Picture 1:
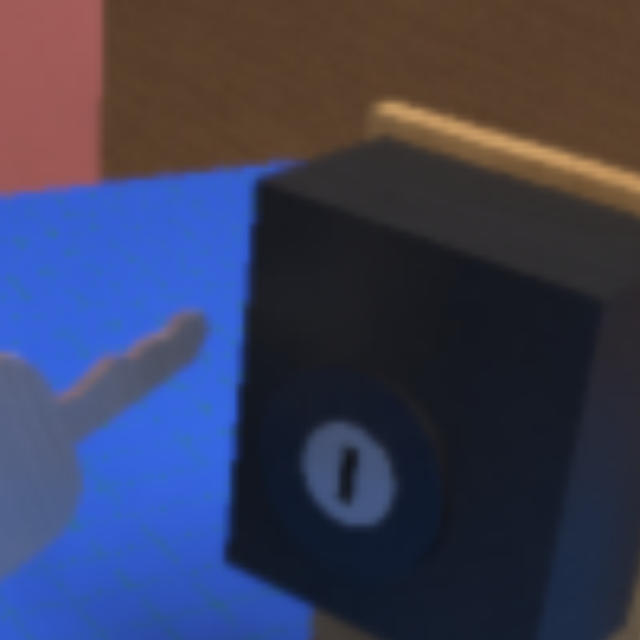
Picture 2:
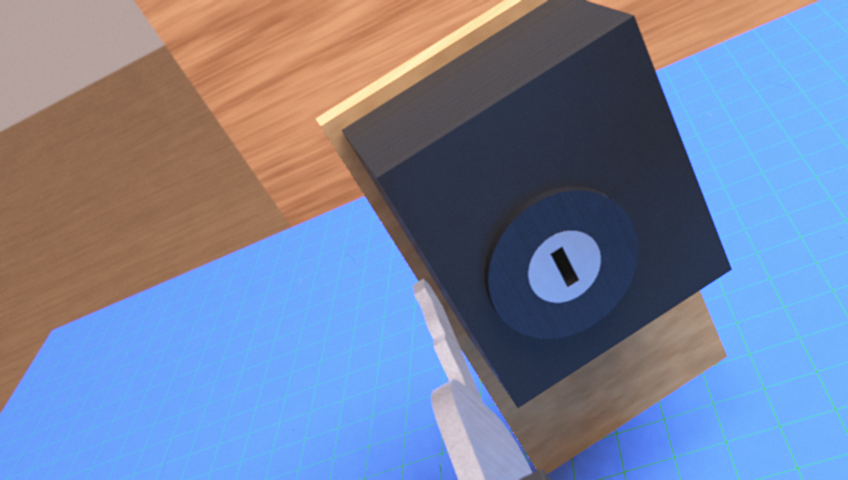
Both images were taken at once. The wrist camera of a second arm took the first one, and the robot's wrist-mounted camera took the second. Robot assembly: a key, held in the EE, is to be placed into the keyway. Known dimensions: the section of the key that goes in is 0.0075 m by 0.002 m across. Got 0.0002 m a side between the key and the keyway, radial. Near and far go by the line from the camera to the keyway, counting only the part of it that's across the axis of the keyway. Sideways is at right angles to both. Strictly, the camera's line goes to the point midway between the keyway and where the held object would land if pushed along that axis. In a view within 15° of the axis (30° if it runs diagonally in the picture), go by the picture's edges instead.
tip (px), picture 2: (421, 285)
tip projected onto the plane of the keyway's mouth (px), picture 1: (215, 314)
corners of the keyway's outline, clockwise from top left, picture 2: (549, 253), (562, 246), (579, 280), (567, 287)
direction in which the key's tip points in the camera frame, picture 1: [0.72, -0.57, 0.39]

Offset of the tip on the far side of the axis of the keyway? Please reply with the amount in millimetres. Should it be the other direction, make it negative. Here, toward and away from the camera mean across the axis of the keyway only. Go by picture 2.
-17.4

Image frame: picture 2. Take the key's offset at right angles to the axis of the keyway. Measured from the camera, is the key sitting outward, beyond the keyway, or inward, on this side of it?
Inward
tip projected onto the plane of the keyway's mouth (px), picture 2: (416, 278)
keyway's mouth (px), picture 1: (347, 475)

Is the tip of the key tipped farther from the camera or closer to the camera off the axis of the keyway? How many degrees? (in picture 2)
18 degrees closer

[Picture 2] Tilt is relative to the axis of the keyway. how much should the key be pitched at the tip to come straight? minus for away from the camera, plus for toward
-18°
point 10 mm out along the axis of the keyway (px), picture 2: (591, 292)
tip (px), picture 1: (202, 319)
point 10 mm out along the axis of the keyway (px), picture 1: (298, 503)
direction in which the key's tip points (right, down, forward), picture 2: [-0.30, -0.69, 0.66]
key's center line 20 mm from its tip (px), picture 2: (461, 384)

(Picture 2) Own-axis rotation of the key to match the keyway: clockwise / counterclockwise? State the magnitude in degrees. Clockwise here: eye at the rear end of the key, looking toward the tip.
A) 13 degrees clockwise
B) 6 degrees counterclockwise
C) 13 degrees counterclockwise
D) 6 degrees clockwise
D
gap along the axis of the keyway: 2.5 mm
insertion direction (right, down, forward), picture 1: [0.63, -0.37, 0.68]
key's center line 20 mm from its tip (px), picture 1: (81, 404)
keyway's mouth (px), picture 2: (564, 267)

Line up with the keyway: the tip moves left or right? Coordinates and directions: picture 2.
right
